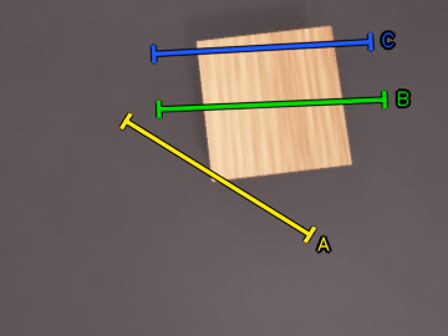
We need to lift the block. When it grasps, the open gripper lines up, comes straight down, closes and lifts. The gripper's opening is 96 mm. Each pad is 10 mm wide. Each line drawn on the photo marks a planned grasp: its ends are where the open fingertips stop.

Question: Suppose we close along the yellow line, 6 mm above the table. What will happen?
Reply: It slips out as the fingers close.
